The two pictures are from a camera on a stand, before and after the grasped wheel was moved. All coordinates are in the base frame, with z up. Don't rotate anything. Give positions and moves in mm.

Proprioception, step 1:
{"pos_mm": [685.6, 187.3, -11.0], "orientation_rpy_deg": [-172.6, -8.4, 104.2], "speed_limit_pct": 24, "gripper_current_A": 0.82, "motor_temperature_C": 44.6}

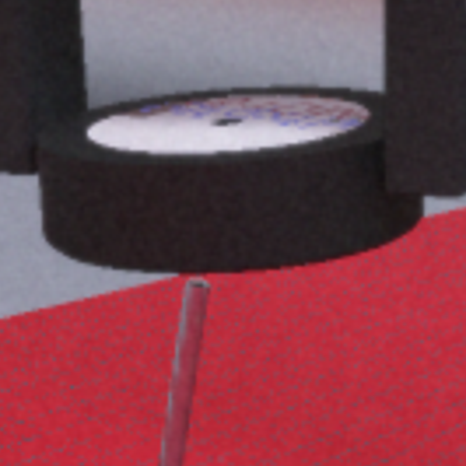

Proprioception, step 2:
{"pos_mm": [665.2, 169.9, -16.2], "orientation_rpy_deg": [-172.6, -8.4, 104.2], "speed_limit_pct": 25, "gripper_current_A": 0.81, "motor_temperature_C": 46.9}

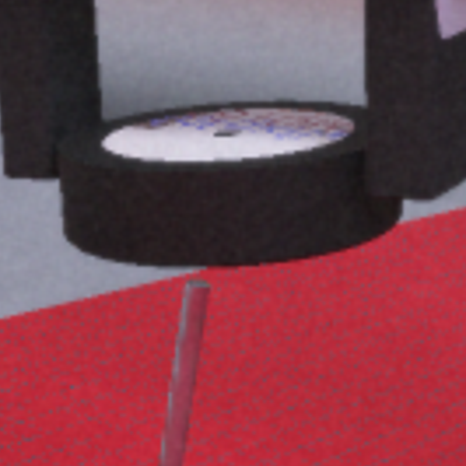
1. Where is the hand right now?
[665.2, 169.9, -16.2]
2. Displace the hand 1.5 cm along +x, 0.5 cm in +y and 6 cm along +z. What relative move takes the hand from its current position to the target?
[15.0, 5.0, 60.0]
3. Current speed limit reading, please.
25%
